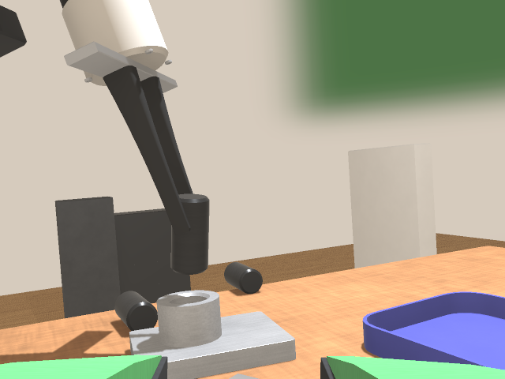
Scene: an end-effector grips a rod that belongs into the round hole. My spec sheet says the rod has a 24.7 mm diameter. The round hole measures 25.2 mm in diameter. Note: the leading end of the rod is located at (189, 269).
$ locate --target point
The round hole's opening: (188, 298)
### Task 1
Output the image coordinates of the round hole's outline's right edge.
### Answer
(206, 296)

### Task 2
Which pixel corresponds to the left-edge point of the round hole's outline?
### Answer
(169, 299)

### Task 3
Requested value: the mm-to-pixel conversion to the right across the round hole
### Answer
1.5

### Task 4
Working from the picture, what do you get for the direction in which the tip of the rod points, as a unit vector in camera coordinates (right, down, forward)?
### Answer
[-0.04, 0.99, 0.15]

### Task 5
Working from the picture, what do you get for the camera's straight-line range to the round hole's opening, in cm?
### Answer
34.4 cm

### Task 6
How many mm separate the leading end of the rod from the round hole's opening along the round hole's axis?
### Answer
18.5 mm

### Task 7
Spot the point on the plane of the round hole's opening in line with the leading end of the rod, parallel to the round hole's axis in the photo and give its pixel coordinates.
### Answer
(191, 297)

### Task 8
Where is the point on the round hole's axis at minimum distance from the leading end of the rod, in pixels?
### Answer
(186, 270)

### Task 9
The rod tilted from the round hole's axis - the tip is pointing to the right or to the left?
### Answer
left

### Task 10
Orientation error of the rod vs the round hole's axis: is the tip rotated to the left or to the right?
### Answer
left

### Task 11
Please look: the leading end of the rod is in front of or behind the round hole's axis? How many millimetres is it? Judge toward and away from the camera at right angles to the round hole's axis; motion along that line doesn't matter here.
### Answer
Can't tell exactly from this view: somewhere between 5.0 mm in front and 7.0 mm behind. A closer look or another angle would help.

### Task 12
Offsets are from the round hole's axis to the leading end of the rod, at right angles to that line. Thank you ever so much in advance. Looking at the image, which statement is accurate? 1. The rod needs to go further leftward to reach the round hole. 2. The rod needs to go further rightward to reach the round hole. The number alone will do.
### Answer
1

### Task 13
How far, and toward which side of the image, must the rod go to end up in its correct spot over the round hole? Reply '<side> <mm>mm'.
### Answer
left 2.3mm

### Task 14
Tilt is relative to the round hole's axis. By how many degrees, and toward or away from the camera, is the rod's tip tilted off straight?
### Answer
7.1 degrees, away from the camera.
